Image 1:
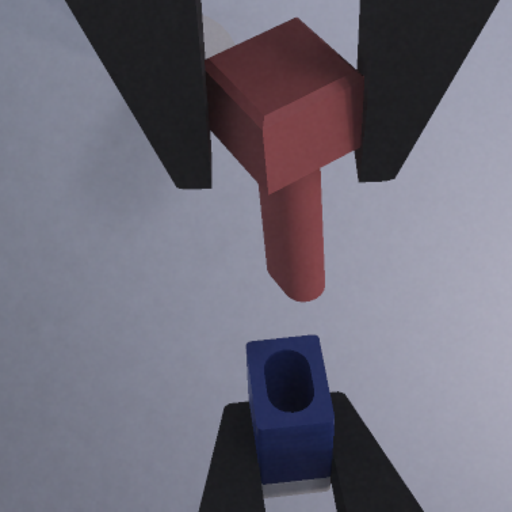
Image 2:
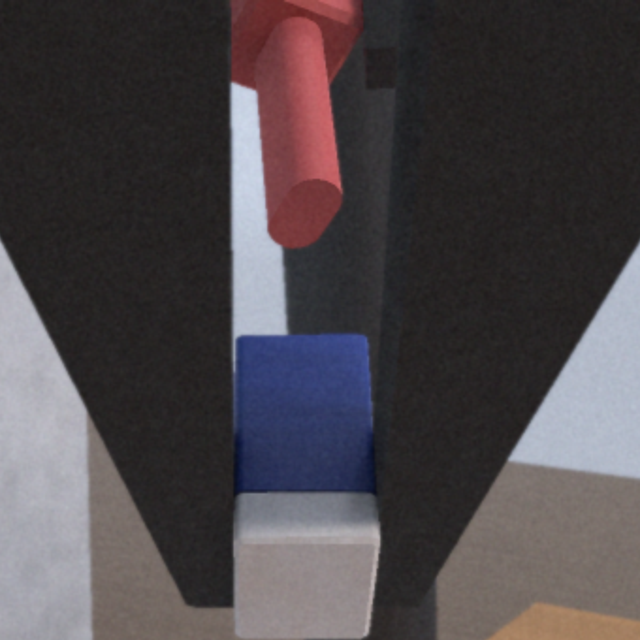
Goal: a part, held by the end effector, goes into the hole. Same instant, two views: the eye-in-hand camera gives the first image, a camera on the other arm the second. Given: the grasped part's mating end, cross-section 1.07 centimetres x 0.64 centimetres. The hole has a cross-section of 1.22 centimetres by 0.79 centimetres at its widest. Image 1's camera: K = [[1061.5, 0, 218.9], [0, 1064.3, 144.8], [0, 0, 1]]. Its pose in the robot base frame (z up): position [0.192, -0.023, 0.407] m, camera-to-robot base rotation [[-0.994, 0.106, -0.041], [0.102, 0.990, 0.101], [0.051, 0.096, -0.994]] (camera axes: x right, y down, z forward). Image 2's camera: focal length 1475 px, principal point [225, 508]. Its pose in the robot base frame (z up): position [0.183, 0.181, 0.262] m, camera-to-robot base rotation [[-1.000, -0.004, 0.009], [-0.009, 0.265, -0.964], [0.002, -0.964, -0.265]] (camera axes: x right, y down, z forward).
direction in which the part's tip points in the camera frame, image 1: [0.10, 0.70, 0.71]
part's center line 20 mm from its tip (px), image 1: [289, 185]
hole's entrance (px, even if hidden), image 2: [298, 392]
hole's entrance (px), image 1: [288, 380]
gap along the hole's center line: 27 mm
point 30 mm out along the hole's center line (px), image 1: [288, 268]
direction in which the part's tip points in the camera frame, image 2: [0.04, 0.81, -0.58]
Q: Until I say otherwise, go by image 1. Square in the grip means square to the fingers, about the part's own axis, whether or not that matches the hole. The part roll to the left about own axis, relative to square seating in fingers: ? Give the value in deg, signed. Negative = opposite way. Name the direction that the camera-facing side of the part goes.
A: -30
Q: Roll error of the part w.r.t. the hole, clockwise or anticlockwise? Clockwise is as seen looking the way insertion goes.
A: anticlockwise
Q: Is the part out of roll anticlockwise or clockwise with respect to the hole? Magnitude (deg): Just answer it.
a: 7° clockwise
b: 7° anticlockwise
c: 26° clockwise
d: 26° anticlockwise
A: d
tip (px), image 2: [304, 214]
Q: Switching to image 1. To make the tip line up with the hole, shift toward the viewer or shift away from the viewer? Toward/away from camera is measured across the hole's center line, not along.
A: toward
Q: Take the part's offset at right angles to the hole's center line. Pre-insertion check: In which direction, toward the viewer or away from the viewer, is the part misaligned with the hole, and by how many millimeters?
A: Away from the viewer, 1 mm
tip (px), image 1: [295, 275]
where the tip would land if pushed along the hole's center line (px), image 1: [294, 373]
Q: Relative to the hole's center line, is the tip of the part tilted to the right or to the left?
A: right
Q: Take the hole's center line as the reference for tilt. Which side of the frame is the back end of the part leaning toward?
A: Left
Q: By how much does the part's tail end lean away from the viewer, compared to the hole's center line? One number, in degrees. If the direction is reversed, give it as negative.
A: 0
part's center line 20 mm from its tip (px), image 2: [292, 98]
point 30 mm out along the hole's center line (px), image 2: [293, 187]
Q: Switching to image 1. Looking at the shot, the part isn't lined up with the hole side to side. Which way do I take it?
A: Left
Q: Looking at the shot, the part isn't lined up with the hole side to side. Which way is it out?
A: Right
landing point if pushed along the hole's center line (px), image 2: [310, 399]
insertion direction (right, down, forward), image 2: [-0.01, 0.82, -0.58]
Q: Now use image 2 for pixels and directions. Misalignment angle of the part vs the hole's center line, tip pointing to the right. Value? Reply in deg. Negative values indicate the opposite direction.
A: 3
